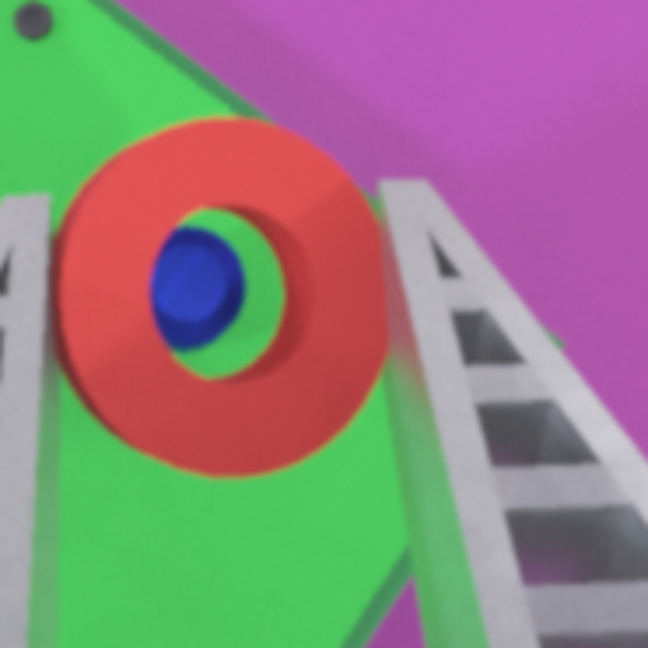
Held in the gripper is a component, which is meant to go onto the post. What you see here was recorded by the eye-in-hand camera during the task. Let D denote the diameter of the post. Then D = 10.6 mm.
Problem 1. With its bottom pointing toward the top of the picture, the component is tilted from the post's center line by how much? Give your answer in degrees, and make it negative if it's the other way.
4

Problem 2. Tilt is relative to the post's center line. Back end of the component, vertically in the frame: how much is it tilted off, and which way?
4°, down

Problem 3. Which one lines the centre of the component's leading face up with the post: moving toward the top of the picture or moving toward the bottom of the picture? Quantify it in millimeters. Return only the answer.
1.7 mm up

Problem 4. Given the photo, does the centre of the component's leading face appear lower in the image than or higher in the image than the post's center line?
lower

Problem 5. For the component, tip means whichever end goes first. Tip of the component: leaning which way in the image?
Left

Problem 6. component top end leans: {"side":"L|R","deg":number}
{"side":"R","deg":14}

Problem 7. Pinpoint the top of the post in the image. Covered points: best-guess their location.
[188, 282]

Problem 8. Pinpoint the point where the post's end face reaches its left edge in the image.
[150, 282]

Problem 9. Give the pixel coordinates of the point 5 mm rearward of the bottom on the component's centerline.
[225, 292]

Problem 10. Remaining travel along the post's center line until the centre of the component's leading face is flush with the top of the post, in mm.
Can't tell exactly when looking along the axis: roughly 4 to 18 mm. A side view would help.

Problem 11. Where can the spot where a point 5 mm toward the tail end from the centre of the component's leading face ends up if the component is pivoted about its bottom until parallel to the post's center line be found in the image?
[209, 286]

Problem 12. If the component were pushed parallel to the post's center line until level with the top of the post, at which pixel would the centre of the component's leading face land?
[200, 303]
